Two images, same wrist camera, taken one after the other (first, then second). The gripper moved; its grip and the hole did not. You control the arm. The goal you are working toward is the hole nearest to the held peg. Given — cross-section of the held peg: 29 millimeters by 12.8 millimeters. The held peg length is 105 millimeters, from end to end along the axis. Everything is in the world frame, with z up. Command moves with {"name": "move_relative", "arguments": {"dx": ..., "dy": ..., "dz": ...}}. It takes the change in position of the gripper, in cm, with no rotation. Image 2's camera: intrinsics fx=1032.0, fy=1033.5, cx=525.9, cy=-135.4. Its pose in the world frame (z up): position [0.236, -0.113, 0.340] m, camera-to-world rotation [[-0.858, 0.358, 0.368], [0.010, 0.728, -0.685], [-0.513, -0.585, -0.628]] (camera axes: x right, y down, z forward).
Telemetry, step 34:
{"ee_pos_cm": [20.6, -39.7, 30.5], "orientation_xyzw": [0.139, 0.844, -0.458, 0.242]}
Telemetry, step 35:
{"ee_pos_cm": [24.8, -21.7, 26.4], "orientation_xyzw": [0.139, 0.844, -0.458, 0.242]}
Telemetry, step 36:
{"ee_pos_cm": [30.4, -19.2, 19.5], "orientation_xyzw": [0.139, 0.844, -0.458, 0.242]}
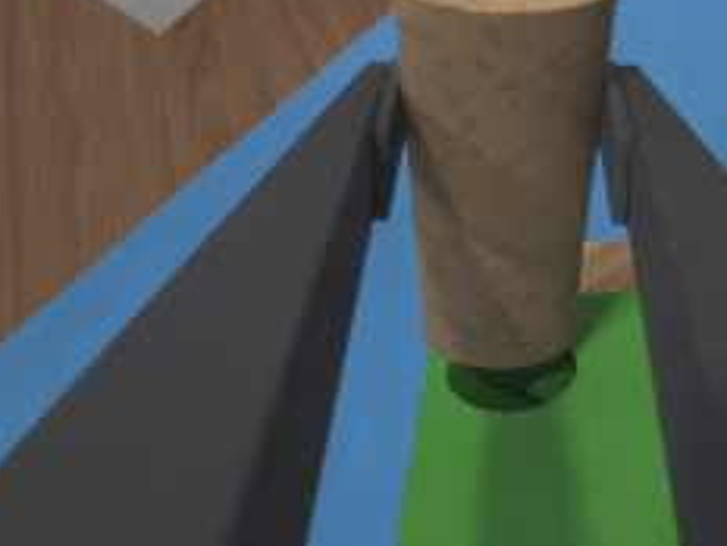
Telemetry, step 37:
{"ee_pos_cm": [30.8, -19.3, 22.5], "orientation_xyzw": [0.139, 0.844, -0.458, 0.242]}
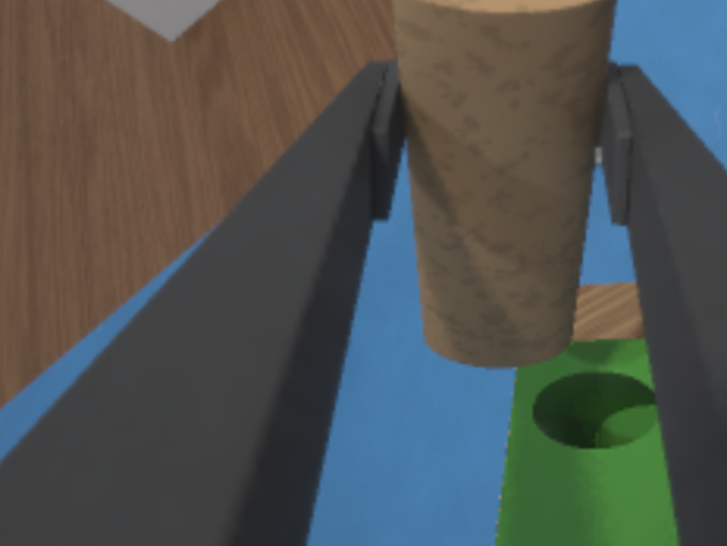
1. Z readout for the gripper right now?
22.5 cm

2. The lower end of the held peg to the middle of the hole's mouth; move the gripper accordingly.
{"name": "move_relative", "arguments": {"dx": 0.2, "dy": 0.3, "dz": -4.4}}

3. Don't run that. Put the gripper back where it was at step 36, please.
{"name": "move_relative", "arguments": {"dx": -0.4, "dy": 0.1, "dz": -3.0}}
